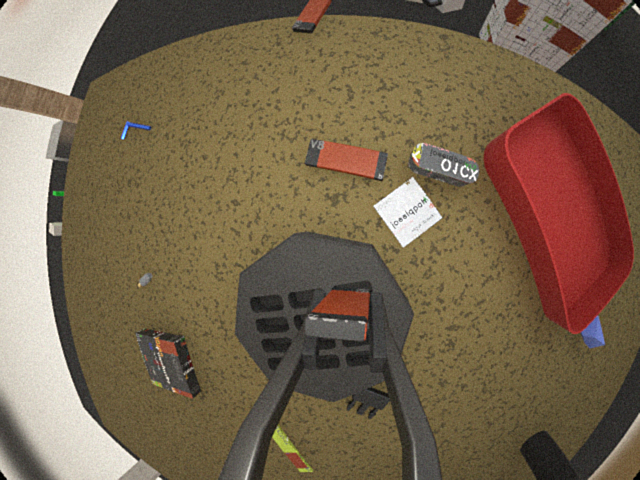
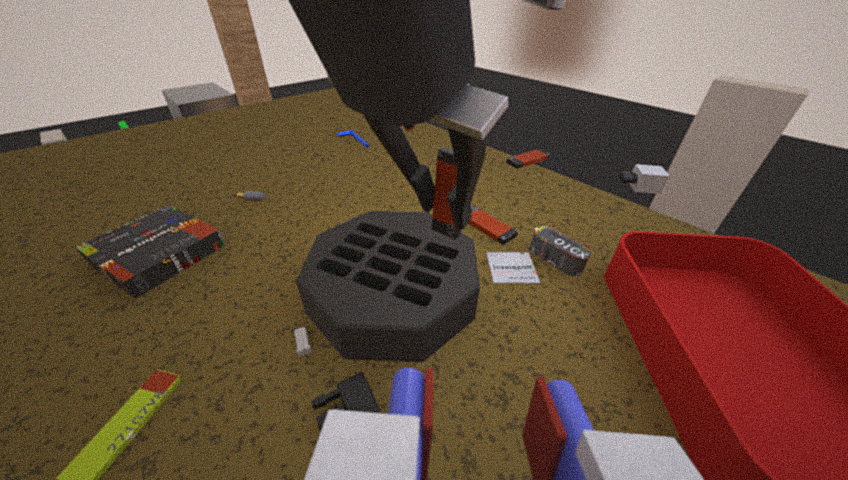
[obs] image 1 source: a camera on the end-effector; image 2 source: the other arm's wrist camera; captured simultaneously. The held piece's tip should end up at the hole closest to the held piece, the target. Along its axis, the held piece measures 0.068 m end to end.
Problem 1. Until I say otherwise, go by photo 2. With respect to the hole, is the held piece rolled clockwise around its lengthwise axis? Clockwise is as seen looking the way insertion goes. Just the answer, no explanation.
yes

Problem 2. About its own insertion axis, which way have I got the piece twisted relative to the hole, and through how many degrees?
Clockwise, through 13 degrees.

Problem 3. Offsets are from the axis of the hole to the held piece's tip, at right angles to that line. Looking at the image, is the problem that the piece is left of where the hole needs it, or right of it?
It's right of it.

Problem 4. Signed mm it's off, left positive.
-2.6 mm

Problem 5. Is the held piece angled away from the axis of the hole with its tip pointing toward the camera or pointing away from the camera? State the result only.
toward

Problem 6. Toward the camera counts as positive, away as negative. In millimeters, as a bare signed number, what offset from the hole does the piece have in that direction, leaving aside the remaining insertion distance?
-2.6

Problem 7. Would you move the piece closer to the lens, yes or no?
Yes

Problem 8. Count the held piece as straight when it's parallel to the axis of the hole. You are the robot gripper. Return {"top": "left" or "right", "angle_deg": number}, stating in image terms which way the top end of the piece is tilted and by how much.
{"top": "right", "angle_deg": 2}

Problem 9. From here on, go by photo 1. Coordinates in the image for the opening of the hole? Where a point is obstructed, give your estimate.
(352, 292)

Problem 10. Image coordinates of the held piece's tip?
(351, 293)

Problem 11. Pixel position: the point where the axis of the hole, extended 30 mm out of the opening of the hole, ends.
(348, 305)

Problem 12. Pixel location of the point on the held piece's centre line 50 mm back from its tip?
(341, 316)

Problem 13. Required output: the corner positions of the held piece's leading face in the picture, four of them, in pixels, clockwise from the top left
(334, 287), (369, 289), (368, 300), (333, 298)

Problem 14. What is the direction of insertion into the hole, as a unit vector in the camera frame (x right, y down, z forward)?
[0.21, -0.07, 0.98]

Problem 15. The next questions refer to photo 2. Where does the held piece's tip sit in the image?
(445, 232)

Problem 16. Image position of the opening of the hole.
(441, 250)

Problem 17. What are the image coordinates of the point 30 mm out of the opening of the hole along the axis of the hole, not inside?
(442, 221)

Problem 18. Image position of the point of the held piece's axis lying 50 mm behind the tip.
(451, 175)

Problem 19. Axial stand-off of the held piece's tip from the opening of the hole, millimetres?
16.8 mm

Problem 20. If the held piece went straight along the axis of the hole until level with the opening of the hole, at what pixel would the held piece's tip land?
(444, 248)

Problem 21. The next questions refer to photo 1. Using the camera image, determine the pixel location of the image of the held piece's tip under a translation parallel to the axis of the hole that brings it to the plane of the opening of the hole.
(353, 287)

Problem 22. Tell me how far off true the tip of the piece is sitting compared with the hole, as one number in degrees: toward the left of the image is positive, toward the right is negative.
-2°
